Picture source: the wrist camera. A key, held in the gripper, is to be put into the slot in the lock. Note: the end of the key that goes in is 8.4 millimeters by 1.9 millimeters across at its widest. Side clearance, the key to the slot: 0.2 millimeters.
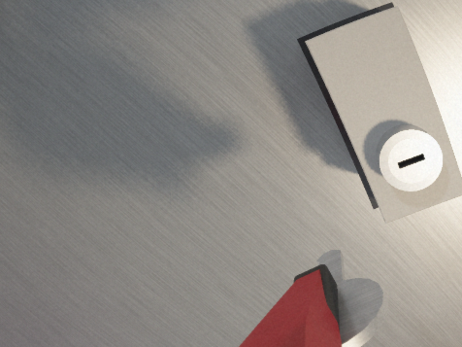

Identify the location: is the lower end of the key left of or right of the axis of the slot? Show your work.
Leading end at [328, 254], slot at [411, 161]
Gap along the axis ≈ 13.1 mm
Pushed straight in, it lands at [328, 236]
Its miss has a component of 98.8 px left
Scale that way ≈ 3.15 px/mm
Offset = 98.8 / 3.15 = 31.4 mm
So: Left

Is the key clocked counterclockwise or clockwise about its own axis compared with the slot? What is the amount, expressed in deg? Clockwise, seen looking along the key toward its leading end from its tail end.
Counterclockwise, 3°

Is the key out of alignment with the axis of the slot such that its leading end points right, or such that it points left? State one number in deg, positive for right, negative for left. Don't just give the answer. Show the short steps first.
Leading end at [328, 254]
10 mm back along its center line: [328, 268]
If it were straight, that would be at [328, 269]
The difference has a component of 0.6 px right
At about 3.52 px/mm, that's 0.6 / 3.52 = 0.2 mm
Its tail end leans asin(0.2 / 10) = 1° that way, so its leading end points left
So: -1

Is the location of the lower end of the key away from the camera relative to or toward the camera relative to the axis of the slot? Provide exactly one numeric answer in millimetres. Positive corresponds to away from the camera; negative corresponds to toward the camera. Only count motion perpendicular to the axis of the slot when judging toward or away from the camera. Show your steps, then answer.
Leading end at [328, 254], slot at [411, 161]
Gap along the axis ≈ 13.1 mm
Pushed straight in, it lands at [328, 236]
Its miss has a component of 55.1 px away from the camera
Scale that way ≈ 2.96 px/mm
Offset = 55.1 / 2.96 = 18.6 mm
So: 18.6

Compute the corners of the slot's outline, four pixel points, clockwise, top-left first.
[397, 162], [423, 153], [425, 159], [399, 169]
